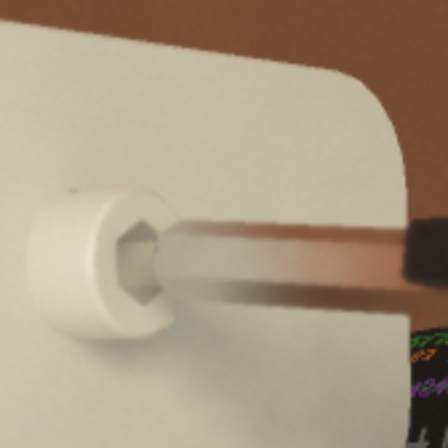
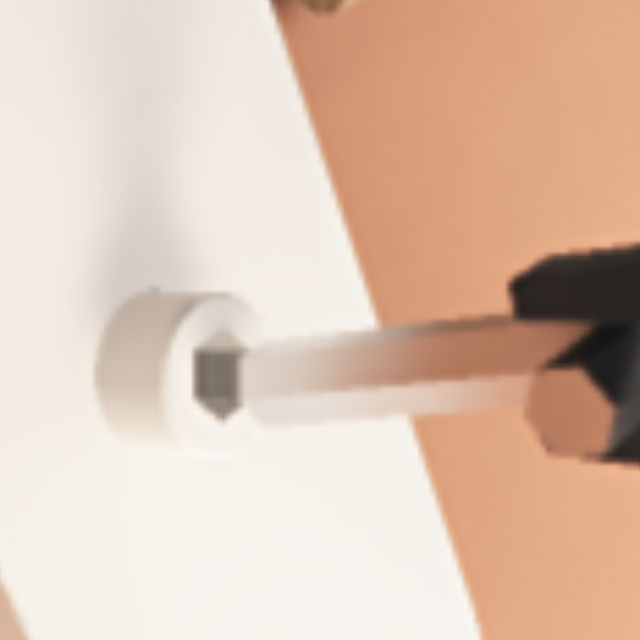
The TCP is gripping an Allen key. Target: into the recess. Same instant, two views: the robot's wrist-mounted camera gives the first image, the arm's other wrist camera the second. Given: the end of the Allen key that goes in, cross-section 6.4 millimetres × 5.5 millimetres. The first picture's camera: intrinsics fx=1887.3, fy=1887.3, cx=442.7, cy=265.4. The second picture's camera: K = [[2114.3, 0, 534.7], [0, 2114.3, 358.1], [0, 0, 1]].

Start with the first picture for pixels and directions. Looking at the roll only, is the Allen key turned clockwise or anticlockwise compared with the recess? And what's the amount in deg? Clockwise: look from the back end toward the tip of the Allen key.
Clockwise, 8 degrees
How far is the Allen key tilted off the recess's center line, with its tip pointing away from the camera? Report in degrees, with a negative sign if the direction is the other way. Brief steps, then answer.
Tip at (172, 259)
20 mm back along its center line: (392, 271)
If it were straight, that would be at (381, 251)
The difference has a component of 11.3 px further from the camera
At about 7.83 px/mm, that's 11.3 / 7.83 = 1.4 mm
Its back end leans asin(1.4 / 20) = 4° that way, so its tip points nearer to the camera
So: -4
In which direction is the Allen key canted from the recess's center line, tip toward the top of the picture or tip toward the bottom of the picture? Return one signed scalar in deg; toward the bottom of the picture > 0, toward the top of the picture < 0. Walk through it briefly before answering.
Tip at (172, 259)
20 mm back along its center line: (392, 271)
If it were straight, that would be at (381, 251)
The difference has a component of 20.4 px toward the bottom of the picture
At about 13.71 px/mm, that's 20.4 / 13.71 = 1.5 mm
Its back end leans asin(1.5 / 20) = 4° that way, so its tip points toward the top of the picture
So: -4
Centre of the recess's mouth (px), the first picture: (143, 262)
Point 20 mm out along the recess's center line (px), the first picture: (346, 255)
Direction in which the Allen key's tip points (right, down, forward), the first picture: [-0.87, -0.05, 0.48]
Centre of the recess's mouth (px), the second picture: (223, 374)
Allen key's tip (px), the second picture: (261, 384)
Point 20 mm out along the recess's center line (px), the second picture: (444, 381)
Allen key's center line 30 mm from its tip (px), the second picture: (622, 348)
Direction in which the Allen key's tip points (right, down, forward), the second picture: [-0.83, 0.08, 0.54]
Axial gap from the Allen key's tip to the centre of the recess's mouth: 3.6 mm
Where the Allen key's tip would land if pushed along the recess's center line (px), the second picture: (224, 383)
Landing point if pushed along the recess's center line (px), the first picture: (138, 260)
